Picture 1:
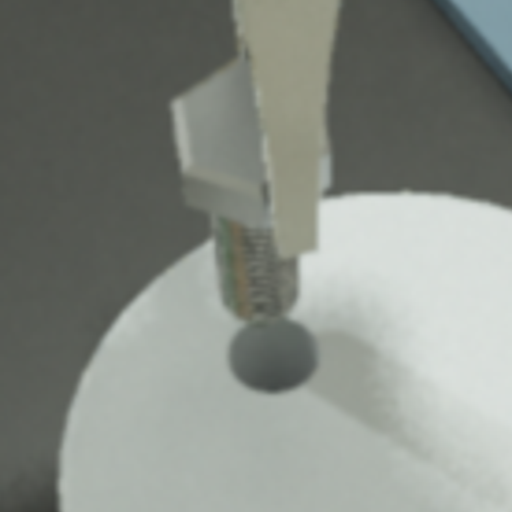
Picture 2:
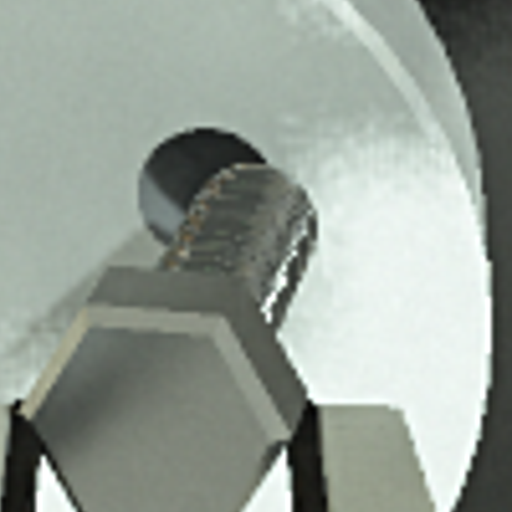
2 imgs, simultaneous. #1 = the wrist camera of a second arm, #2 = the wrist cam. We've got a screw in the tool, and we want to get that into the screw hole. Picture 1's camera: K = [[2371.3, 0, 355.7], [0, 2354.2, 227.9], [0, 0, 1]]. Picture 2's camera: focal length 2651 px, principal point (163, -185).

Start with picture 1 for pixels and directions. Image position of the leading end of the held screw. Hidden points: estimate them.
(259, 291)

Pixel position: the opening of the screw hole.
(273, 354)

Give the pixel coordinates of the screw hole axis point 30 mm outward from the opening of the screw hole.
(264, 207)

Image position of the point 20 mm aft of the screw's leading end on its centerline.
(255, 208)

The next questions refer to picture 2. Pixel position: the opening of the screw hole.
(207, 195)

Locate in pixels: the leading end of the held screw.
(257, 220)

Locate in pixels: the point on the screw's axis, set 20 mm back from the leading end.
(206, 320)

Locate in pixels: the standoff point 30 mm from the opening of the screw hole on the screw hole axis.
(173, 346)

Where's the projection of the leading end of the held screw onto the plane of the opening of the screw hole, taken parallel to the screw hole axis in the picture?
(262, 187)

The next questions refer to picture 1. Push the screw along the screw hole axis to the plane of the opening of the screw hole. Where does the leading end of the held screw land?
(261, 325)

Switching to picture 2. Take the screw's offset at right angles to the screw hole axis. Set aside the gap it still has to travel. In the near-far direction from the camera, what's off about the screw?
It's too near the camera.

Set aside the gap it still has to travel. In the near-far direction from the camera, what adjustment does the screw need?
Move it farther from the camera.

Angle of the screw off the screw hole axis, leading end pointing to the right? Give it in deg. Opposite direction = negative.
7

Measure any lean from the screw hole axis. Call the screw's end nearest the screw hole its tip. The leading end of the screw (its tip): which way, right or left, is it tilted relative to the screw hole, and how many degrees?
Right, 7°
